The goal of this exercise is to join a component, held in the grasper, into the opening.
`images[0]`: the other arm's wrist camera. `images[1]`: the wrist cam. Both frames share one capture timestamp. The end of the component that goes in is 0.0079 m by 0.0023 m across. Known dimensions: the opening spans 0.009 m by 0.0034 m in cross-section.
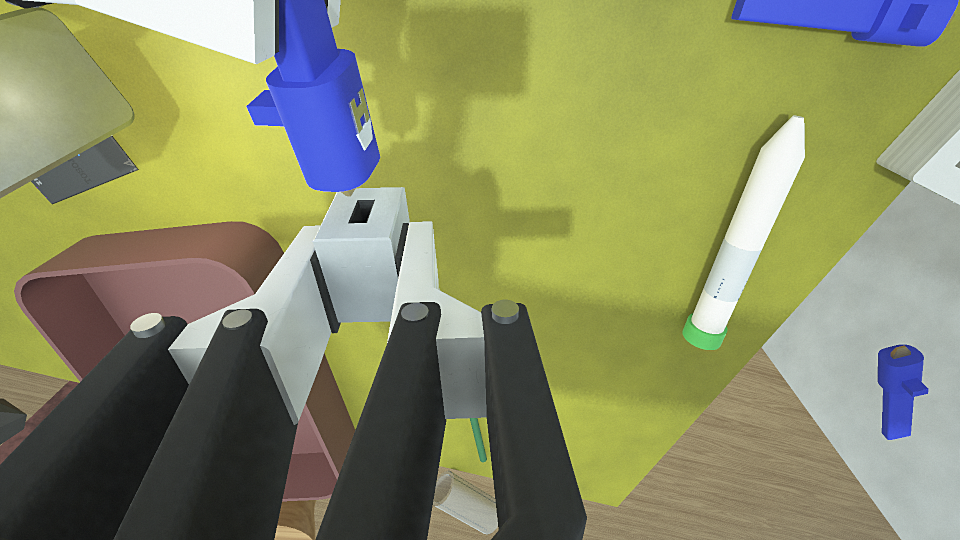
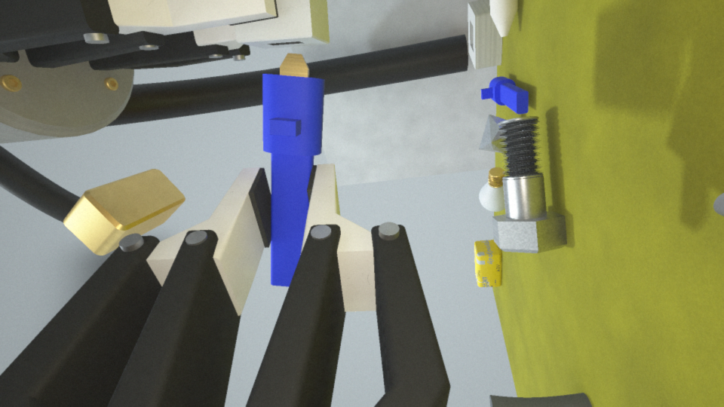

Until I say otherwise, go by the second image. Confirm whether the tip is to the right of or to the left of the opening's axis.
right

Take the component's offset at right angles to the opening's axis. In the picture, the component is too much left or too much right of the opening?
Too much right

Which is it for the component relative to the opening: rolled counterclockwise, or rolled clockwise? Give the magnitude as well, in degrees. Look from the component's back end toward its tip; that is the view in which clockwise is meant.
clockwise, 11 degrees

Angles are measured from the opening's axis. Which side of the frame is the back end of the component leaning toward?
Left

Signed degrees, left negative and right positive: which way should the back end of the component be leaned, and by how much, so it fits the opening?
+7°

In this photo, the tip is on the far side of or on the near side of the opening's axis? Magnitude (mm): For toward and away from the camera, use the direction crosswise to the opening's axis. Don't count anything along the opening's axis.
near side, 3.5 mm

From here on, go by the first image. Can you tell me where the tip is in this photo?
x=351, y=191

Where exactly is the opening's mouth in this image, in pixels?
x=362, y=211

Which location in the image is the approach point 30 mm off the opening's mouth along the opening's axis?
x=330, y=69

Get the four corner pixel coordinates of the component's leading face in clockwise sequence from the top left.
x=352, y=185, x=357, y=186, x=350, y=196, x=346, y=196

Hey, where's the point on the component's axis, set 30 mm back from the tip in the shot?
x=307, y=53

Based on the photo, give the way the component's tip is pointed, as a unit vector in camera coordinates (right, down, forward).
[0.06, 0.70, 0.71]

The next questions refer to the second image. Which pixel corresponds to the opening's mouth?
x=285, y=43

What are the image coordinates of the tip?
x=295, y=53

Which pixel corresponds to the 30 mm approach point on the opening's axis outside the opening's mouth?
x=296, y=147

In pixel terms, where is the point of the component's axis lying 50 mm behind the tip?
x=291, y=219

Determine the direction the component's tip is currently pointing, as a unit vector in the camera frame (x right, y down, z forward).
[0.08, -0.95, -0.30]

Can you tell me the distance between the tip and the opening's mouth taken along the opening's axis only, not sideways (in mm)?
3.1 mm

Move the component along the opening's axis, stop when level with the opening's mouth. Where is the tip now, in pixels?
x=293, y=41

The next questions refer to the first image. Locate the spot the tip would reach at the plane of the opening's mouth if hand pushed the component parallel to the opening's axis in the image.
x=354, y=203
